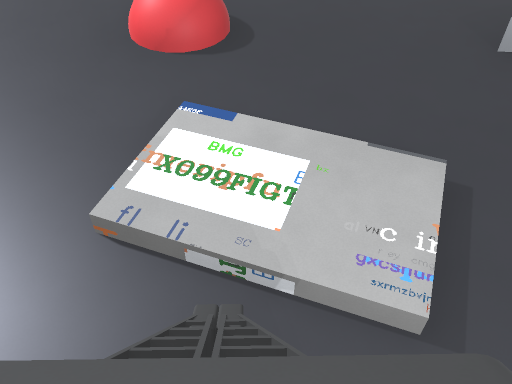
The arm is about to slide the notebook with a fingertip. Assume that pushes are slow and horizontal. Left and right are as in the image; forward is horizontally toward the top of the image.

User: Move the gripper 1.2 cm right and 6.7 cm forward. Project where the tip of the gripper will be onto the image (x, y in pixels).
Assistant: [253, 190]

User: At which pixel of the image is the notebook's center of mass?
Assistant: [278, 194]

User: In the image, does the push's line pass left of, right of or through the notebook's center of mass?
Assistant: Left of it

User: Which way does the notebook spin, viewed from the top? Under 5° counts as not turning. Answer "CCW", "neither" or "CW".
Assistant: CW
